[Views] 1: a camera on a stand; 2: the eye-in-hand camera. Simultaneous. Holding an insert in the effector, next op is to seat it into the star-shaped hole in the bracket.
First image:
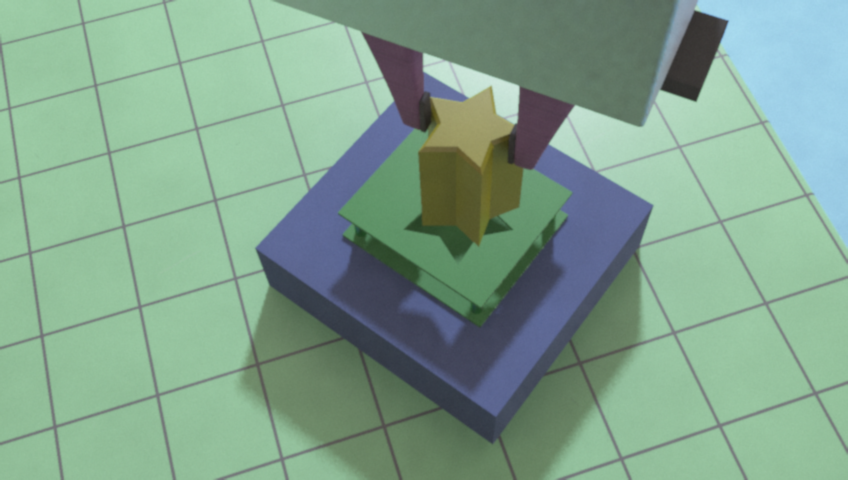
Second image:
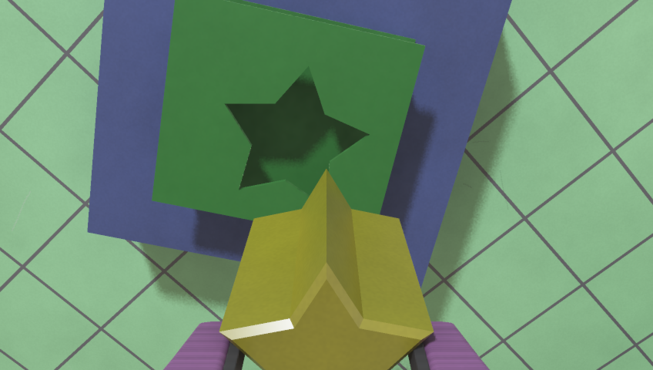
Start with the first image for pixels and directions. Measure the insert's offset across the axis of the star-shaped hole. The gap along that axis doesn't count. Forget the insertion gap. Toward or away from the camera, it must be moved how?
Away from the camera

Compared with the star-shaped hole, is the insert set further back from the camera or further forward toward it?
Further forward

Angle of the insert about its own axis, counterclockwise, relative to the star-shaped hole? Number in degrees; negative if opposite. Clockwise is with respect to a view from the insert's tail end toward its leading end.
12

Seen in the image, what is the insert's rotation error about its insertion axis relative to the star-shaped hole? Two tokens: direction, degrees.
anticlockwise 12

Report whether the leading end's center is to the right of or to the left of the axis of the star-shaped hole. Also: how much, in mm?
right, 3.4 mm
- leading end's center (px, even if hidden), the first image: [467, 204]
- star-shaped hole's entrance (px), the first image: [458, 214]
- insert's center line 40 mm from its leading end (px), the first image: [468, 138]
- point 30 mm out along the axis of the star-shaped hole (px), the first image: [458, 172]
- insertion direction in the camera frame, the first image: [0.03, 0.48, 0.87]
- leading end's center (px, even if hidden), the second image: [326, 237]
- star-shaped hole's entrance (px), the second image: [293, 142]
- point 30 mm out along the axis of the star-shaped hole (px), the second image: [286, 175]
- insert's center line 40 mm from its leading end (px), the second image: [326, 338]
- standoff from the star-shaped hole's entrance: 35.0 mm
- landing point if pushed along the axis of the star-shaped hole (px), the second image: [326, 187]
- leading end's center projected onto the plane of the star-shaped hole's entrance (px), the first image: [466, 252]

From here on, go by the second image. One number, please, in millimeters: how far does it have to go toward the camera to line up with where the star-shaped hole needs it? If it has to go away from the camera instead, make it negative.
+13.0 mm
